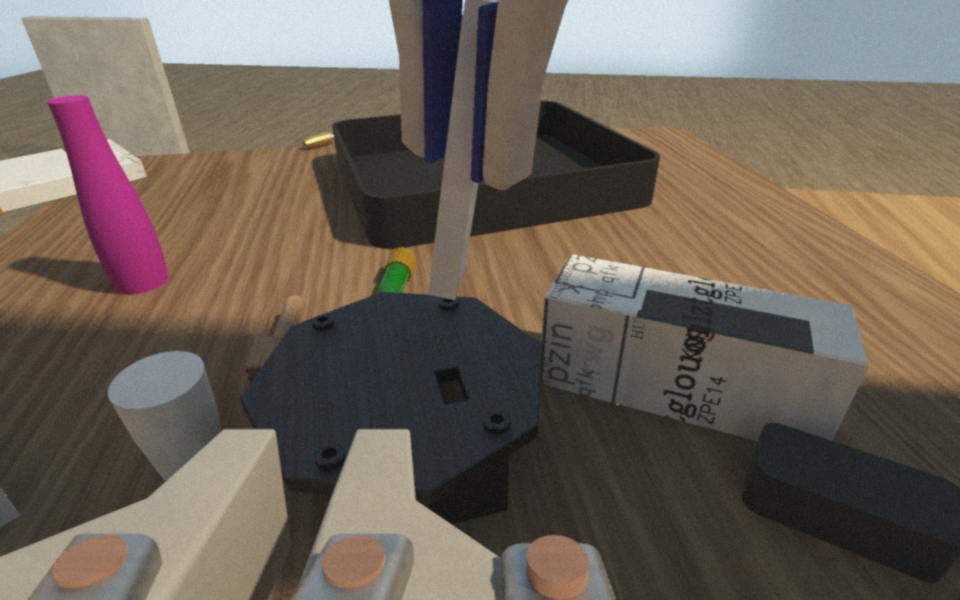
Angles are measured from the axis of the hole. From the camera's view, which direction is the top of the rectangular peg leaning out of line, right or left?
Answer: Right
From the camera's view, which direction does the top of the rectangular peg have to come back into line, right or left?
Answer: Left
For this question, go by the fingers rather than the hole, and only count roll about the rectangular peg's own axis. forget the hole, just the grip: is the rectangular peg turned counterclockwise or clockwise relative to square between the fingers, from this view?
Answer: counterclockwise
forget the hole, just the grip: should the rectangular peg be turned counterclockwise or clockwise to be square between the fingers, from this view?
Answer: clockwise
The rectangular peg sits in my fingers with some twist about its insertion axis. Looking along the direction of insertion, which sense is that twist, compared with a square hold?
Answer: Counterclockwise
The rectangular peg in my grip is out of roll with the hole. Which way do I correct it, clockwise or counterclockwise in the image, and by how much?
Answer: Counterclockwise, by 23°.
